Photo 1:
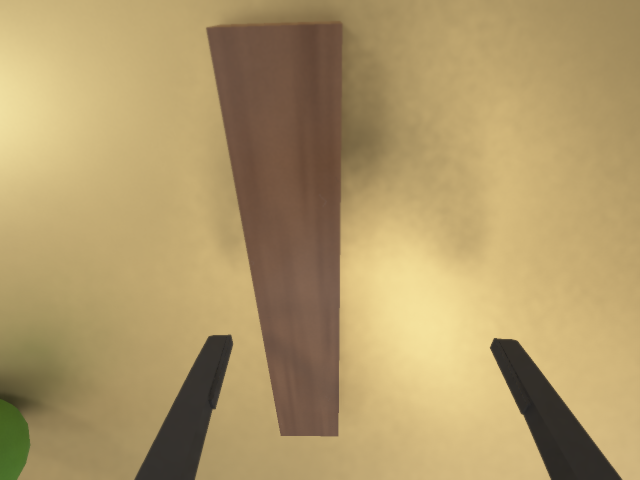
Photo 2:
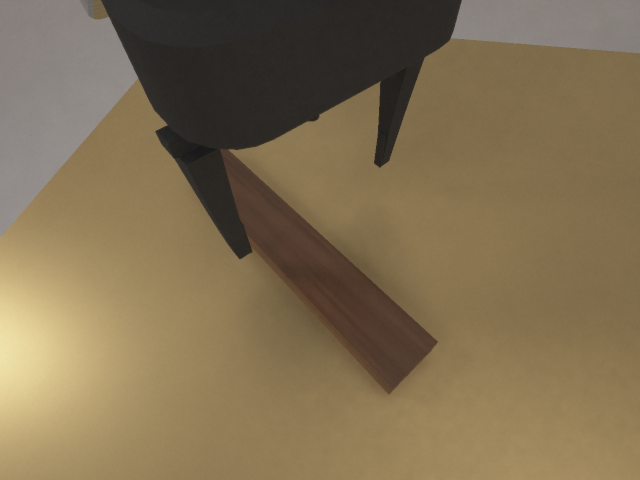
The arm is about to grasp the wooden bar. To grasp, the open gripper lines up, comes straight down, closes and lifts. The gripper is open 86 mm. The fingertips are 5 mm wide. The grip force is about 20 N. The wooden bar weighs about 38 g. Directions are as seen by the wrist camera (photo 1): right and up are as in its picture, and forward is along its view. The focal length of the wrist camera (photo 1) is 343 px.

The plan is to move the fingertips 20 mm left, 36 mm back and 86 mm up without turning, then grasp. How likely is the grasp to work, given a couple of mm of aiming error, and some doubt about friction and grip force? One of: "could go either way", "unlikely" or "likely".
could go either way

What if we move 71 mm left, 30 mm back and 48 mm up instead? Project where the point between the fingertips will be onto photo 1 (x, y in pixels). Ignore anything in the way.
(86, 181)
